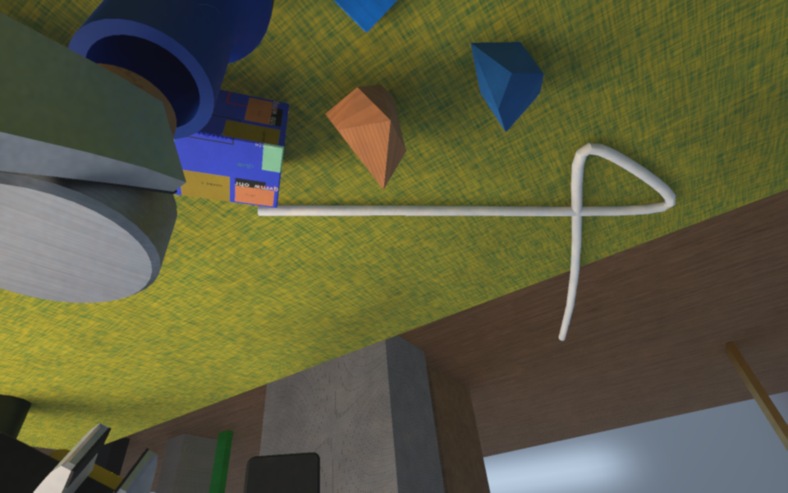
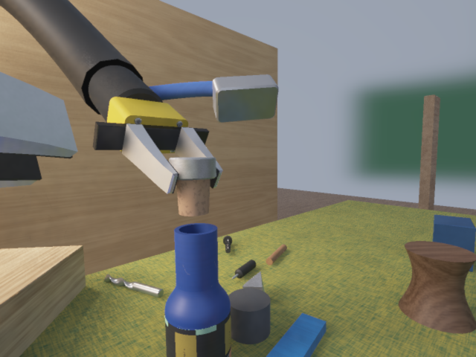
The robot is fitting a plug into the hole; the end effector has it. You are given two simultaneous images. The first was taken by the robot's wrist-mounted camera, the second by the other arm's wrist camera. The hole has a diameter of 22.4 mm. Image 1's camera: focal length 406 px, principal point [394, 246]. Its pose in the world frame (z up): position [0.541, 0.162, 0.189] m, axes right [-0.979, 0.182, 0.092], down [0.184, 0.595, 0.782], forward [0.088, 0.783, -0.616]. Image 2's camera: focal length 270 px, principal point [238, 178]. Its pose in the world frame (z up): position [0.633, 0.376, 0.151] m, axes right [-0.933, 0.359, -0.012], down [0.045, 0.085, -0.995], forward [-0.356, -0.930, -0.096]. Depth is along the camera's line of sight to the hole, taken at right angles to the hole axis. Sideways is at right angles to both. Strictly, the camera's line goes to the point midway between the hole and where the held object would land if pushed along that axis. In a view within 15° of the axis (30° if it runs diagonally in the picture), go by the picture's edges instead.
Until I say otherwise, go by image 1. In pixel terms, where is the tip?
[123, 110]
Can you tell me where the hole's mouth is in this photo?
[145, 86]
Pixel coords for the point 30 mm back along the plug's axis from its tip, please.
[62, 219]
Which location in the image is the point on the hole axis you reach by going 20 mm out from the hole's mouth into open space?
[115, 142]
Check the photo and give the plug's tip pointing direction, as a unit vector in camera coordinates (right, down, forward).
[-0.09, -0.78, 0.62]
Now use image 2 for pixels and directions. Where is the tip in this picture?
[194, 212]
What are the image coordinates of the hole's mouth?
[196, 228]
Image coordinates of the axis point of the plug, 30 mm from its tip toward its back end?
[192, 167]
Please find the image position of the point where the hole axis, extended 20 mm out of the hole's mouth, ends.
[195, 199]
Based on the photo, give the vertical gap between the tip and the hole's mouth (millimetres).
10.6 mm
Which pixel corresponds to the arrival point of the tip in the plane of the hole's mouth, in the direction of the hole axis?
[194, 228]
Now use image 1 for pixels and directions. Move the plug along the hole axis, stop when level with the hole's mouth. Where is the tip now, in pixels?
[138, 82]
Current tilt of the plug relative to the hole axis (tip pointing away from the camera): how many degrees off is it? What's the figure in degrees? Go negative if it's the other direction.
0.0
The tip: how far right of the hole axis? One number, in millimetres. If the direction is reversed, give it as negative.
-1.3
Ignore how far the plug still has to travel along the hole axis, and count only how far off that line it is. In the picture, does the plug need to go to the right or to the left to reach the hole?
It needs to go to the right.
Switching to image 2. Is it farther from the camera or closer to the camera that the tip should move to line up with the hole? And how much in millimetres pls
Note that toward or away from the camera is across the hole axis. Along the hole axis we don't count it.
Closer, 0.9 mm
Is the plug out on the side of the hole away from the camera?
Yes
